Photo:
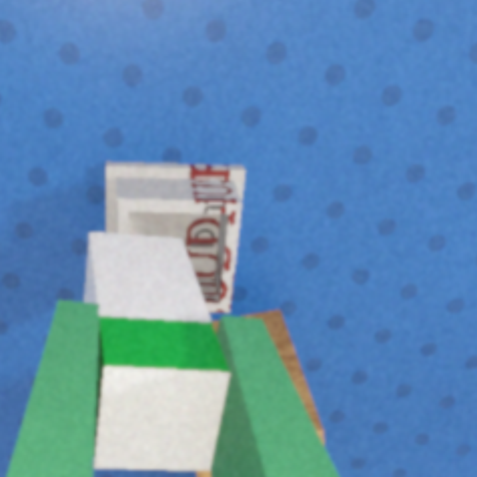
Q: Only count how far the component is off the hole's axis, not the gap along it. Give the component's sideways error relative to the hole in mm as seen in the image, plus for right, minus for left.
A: -8.7 mm
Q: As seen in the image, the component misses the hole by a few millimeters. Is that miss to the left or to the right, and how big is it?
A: To the left, 8.7 mm
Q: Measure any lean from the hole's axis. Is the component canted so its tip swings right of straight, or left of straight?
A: Left
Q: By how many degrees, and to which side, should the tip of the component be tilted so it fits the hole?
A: 4° to the right
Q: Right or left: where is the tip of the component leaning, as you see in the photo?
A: left
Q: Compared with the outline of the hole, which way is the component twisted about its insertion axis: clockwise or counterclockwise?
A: It's twisted clockwise.
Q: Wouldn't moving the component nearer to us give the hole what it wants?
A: Yes
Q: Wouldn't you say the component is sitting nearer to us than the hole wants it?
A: No
